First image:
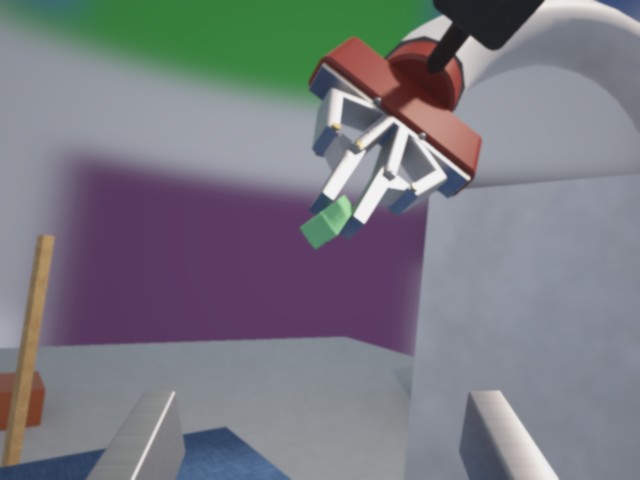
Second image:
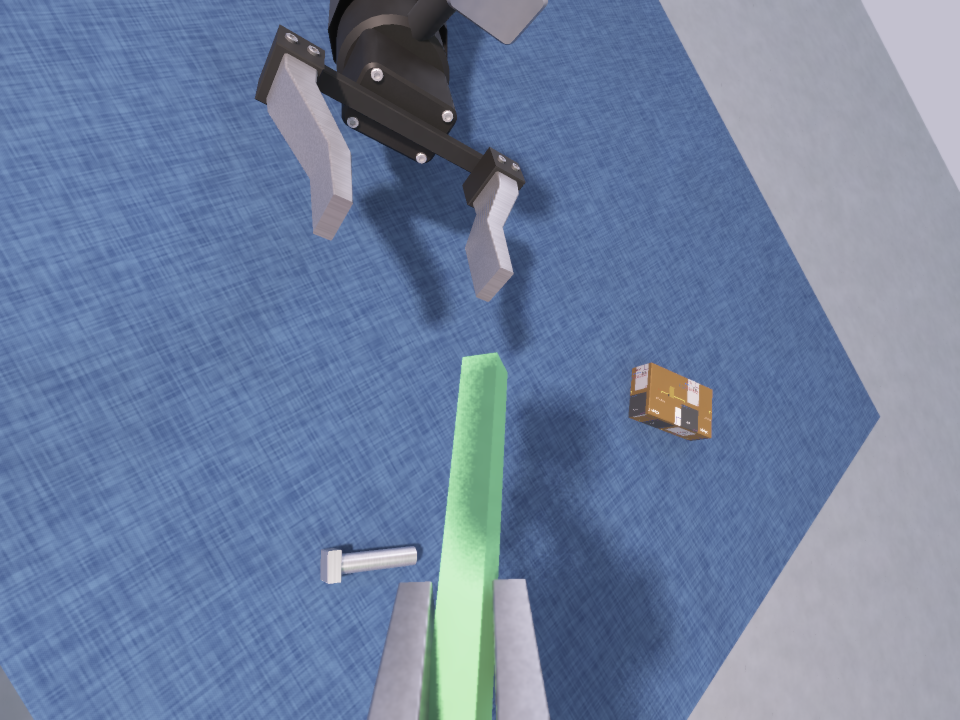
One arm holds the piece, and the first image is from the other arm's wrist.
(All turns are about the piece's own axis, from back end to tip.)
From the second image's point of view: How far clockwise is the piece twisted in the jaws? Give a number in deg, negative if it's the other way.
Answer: -17
